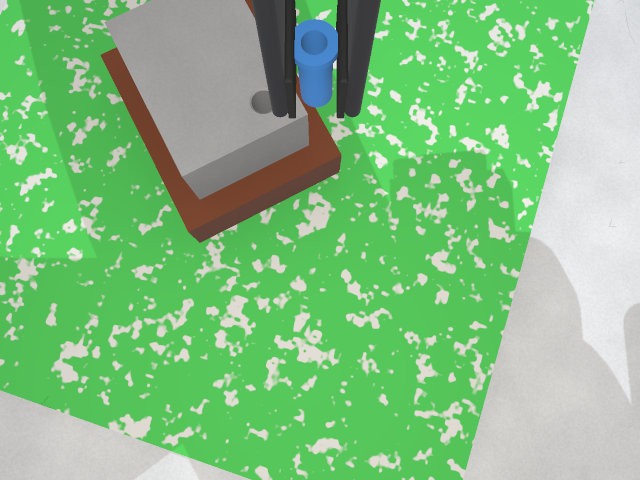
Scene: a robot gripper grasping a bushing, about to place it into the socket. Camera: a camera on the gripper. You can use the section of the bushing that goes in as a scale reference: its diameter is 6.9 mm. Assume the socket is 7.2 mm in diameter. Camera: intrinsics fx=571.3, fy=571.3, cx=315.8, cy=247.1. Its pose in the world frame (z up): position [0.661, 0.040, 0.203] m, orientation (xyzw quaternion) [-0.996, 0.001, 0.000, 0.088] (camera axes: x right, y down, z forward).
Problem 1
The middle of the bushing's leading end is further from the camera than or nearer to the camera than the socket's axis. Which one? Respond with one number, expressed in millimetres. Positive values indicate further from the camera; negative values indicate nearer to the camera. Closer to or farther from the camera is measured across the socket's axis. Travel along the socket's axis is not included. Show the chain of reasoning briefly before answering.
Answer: Lower end at (316, 92), socket at (263, 100)
Gap along the axis ≈ 41.1 mm
Pushed straight in, it lands at (316, 155)
Its miss has a component of 60.2 px nearer to the camera
Scale that way ≈ 3.25 px/mm
Offset = 60.2 / 3.25 = 18.5 mm
Answer: -18.5

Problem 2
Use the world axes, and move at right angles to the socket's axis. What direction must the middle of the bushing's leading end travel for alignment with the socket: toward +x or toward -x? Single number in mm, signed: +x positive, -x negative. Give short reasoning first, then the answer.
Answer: Move to the right ≈ -13.5 mm, along [0.99, 0.12, 0.00]
Move further from the camera ≈ 18.6 mm, along [-0.12, 0.99, 0.00]
x: -13.5 × 0.99 + 18.6 × -0.12 = -15.6 mm
Answer: -15.6

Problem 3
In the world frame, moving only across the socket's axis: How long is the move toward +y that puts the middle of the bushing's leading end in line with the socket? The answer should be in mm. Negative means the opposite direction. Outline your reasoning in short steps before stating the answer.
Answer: Move to the right ≈ -13.5 mm, along [0.99, 0.12, 0.00]
Move further from the camera ≈ 18.6 mm, along [-0.12, 0.99, 0.00]
y: -13.5 × 0.12 + 18.6 × 0.99 = 16.8 mm
Answer: 16.8

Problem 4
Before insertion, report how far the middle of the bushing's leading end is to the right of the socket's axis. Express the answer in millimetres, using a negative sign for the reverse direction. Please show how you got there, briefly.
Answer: Lower end at (316, 92), socket at (263, 100)
Gap along the axis ≈ 41.1 mm
Pushed straight in, it lands at (316, 155)
Its miss has a component of 46.3 px to the right
Scale that way ≈ 3.43 px/mm
Offset = 46.3 / 3.43 = 13.5 mm
Answer: 13.5

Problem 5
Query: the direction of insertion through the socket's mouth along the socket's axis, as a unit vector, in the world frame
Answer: [0.00, 0.00, -1.00]

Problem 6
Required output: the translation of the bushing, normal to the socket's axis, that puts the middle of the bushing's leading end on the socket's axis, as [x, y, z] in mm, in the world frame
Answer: [-15.6, 16.8, 0.0]

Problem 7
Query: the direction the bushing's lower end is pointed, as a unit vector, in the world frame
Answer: [0.02, 0.00, -1.00]

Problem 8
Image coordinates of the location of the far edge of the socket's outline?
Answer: (262, 89)

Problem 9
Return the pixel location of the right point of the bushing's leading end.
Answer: (332, 90)

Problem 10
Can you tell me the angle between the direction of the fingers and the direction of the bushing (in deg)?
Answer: 1°

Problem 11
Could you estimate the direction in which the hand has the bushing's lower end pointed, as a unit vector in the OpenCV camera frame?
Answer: [0.02, 0.18, 0.98]

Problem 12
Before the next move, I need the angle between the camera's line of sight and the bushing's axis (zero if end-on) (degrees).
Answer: 25°
